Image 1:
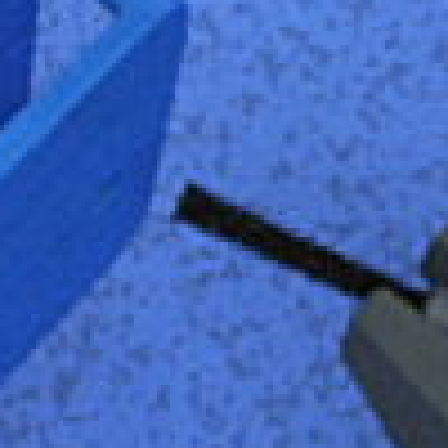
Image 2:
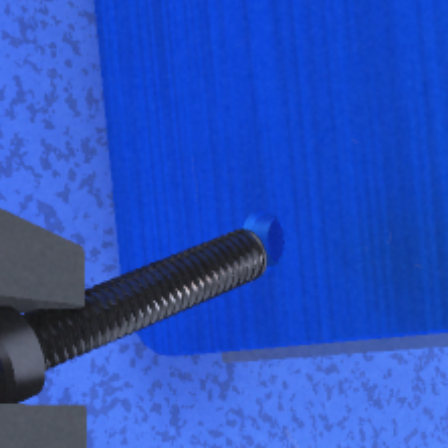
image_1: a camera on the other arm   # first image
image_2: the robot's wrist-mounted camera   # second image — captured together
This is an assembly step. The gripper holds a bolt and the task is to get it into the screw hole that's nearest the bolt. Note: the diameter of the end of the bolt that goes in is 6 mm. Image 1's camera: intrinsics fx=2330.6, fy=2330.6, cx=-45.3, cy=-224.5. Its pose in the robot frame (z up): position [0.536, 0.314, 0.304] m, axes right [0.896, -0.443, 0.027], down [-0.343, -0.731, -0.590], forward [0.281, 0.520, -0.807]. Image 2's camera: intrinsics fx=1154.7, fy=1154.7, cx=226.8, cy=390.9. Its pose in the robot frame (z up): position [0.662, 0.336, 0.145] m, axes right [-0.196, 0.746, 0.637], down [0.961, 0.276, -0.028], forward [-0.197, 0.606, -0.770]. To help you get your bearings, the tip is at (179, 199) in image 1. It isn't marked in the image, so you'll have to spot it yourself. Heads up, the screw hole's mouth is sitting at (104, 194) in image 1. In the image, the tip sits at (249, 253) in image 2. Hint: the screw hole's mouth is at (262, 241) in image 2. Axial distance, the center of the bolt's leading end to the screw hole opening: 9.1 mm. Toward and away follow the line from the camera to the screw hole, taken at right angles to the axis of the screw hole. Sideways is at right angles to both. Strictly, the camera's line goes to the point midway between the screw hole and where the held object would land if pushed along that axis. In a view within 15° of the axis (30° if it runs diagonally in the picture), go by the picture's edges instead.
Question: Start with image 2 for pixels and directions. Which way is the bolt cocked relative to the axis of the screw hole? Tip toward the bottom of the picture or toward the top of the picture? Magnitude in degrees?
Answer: Up, 16 deg
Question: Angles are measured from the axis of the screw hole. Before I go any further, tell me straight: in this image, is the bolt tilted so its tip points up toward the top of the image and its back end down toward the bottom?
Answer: Yes
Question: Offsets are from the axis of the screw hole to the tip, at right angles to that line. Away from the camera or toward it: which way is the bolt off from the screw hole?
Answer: toward
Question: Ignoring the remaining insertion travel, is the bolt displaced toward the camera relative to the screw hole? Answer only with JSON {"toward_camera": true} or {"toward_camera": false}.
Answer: {"toward_camera": true}
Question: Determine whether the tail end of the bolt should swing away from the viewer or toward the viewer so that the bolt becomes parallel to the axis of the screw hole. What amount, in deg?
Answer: Away, 2 deg
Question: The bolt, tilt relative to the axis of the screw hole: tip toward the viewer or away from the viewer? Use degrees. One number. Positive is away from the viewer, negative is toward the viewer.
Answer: 2
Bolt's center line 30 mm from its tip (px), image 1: (415, 306)
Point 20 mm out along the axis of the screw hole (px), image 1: (231, 297)
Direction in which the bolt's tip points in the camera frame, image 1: [-0.90, -0.37, 0.24]
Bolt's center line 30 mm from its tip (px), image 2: (27, 345)
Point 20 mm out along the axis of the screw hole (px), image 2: (125, 243)
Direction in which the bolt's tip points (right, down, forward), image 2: [0.71, -0.36, 0.60]
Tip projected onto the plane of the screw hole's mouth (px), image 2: (309, 251)
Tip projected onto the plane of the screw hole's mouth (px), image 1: (121, 152)
